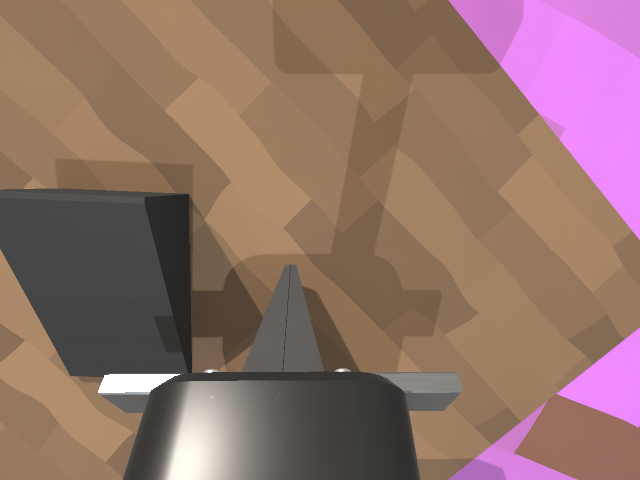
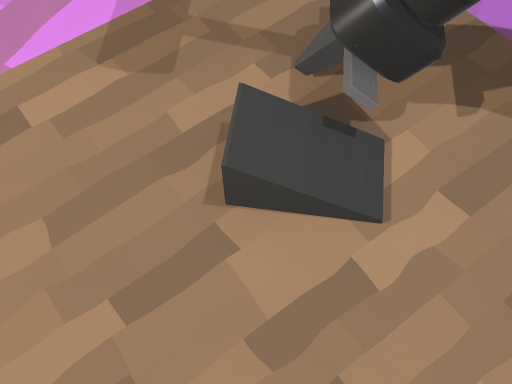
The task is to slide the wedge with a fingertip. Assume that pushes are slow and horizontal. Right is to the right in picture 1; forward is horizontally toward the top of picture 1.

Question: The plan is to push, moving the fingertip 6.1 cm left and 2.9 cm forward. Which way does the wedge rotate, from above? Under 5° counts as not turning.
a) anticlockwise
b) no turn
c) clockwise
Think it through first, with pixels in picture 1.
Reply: The push goes from (291, 270) to (133, 200).
In picture 1, it goes mostly left.
The center of mass is at (110, 267). Projected to the push's height, it's at (120, 263).
The push's line passes above the center of mass.
Pushing left, above the center of mass, turns it counterclockwise.
Answer: a
